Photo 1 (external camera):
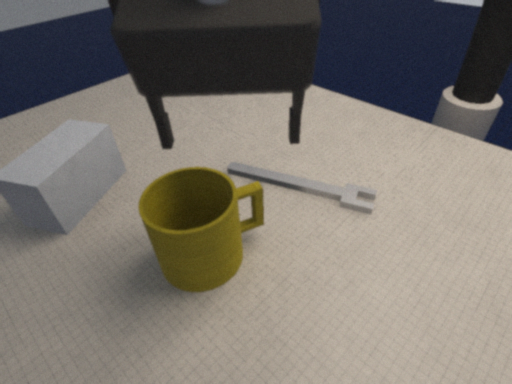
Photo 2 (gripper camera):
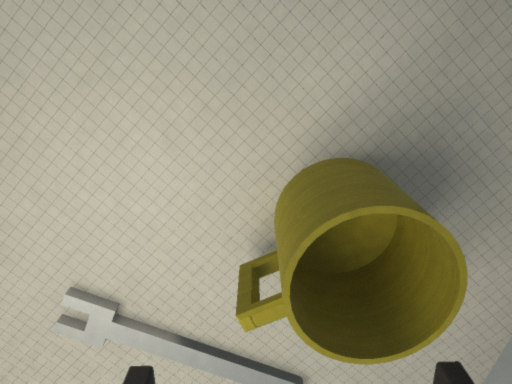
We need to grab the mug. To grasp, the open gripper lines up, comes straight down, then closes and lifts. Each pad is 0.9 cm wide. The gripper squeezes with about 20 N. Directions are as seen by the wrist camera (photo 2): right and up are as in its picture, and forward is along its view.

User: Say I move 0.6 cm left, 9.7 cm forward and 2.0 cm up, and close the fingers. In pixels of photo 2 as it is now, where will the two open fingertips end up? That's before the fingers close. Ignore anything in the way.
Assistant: [189, 258] and [340, 256]

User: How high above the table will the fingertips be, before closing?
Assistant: 5.3 cm

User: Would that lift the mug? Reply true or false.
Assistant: true

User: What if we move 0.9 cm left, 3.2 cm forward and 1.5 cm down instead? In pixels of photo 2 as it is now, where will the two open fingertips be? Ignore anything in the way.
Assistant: [154, 376] and [371, 373]

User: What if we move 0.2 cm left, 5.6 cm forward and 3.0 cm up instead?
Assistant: [183, 253] and [370, 250]
